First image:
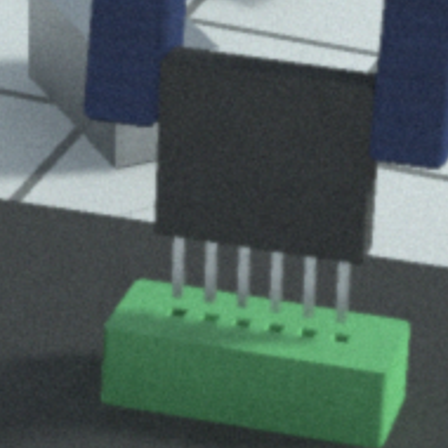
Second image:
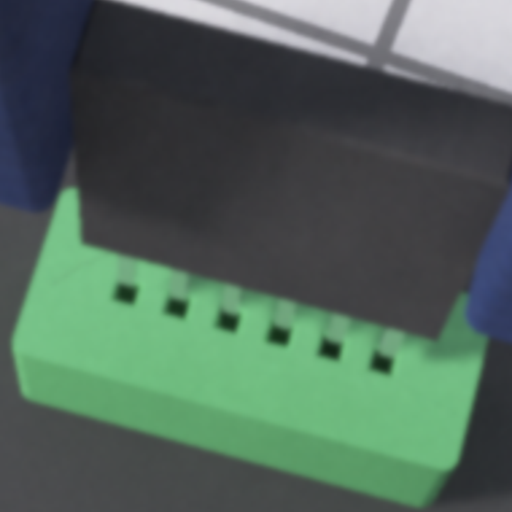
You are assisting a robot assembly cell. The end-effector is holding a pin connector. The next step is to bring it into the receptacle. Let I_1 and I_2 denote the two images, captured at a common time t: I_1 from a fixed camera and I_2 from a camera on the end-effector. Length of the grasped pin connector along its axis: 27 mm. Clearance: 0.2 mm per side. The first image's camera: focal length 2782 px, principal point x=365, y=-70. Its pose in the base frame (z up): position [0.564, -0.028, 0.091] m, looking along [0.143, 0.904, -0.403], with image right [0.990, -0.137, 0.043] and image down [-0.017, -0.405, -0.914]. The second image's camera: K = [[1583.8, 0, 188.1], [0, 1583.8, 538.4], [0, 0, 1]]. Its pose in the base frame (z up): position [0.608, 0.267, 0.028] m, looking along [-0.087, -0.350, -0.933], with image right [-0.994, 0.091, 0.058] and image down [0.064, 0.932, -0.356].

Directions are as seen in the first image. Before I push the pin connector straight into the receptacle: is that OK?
Yes. It's lined up and straight, so guide it straight in.
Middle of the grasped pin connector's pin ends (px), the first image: x=259, y=308
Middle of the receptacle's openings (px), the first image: x=258, y=324
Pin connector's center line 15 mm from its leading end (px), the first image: x=266, y=175
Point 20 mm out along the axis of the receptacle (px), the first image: x=268, y=146
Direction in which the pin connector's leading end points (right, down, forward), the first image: [-0.06, 0.95, 0.31]
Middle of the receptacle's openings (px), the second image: x=255, y=326
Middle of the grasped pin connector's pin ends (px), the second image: x=257, y=312
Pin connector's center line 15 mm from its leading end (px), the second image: x=278, y=203
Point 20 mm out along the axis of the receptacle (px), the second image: x=282, y=178
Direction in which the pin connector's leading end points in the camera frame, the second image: [-0.04, 0.27, 0.96]
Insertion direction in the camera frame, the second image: [-0.03, 0.26, 0.96]
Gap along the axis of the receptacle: 1.9 mm
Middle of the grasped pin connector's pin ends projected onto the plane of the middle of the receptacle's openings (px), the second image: x=255, y=324
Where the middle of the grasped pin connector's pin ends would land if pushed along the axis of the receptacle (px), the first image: x=258, y=325
